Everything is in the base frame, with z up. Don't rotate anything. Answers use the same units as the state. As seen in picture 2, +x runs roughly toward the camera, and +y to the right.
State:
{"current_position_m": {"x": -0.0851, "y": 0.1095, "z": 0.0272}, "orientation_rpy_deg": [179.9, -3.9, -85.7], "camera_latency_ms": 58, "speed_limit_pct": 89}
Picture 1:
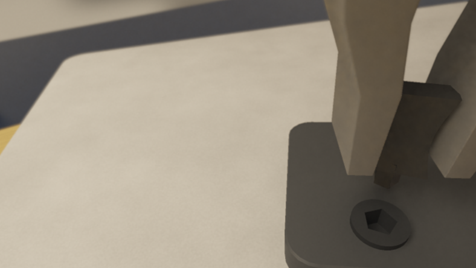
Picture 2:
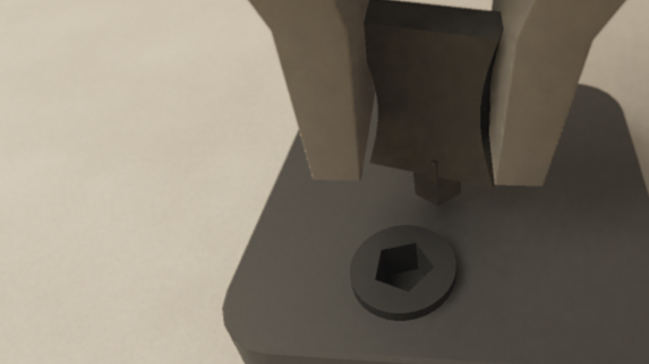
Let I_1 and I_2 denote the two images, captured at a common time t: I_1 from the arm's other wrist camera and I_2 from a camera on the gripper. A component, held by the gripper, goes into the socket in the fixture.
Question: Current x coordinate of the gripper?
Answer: -0.0851
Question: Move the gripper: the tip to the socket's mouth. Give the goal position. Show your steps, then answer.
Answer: Now at {"x": -0.0851, "y": 0.1095, "z": 0.0272}
Move by {"x": 0.0144, "y": -0.0041, "z": -0.0014}
x: -0.0851 + 0.0144 = -0.0707
y: 0.1095 - 0.0041 = 0.1054
z: 0.0272 - 0.0014 = 0.0258
Answer: {"x": -0.0707, "y": 0.1054, "z": 0.0258}
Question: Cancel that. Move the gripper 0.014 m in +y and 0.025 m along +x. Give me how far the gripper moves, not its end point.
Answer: {"x": 0.0250, "y": 0.0140, "z": 0.0000}
